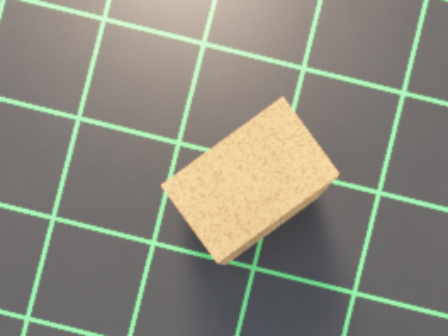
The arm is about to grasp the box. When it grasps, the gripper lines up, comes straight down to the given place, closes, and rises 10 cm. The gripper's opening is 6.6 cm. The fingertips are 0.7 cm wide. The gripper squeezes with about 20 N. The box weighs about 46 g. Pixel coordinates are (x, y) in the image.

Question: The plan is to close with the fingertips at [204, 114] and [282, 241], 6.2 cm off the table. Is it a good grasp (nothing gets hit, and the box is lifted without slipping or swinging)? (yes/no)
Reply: yes
